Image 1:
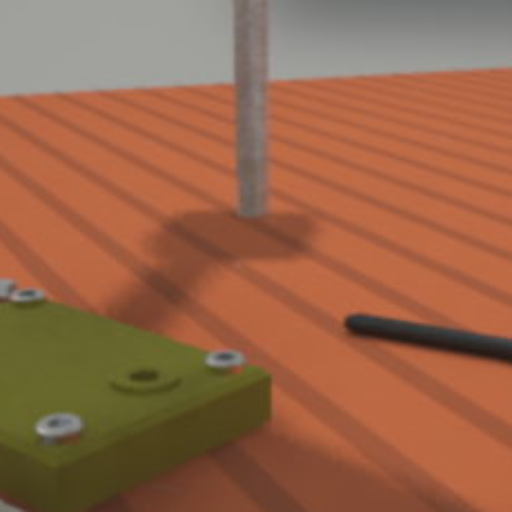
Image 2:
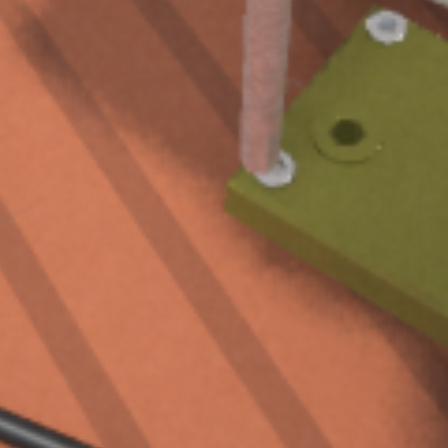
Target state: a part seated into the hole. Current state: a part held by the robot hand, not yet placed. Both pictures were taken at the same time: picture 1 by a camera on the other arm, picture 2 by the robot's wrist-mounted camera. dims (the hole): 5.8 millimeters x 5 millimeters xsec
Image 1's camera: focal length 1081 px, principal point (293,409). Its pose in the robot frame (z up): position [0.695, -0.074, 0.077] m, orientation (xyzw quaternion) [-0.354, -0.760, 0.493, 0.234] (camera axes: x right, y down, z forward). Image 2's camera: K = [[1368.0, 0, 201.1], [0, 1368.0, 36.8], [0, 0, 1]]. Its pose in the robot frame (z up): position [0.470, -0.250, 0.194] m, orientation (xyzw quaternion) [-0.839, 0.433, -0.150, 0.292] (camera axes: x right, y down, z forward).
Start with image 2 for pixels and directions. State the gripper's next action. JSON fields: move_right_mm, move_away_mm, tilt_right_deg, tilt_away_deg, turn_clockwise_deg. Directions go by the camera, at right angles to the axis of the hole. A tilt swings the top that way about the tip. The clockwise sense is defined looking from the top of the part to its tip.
{"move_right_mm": 12.6, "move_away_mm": 21.8, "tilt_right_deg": 0, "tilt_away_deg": 0, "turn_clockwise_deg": -6}
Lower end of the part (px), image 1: (252,215)
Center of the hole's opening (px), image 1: (145,374)
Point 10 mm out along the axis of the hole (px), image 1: (142,316)
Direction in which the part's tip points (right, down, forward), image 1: [-0.01, 0.91, 0.40]
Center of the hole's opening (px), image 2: (347,131)
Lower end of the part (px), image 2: (259,160)
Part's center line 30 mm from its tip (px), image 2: (267,26)
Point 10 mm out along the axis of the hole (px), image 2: (353,94)
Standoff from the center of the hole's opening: 21.8 mm
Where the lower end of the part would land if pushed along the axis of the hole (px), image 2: (254,239)
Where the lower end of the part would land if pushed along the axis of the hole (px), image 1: (253,336)
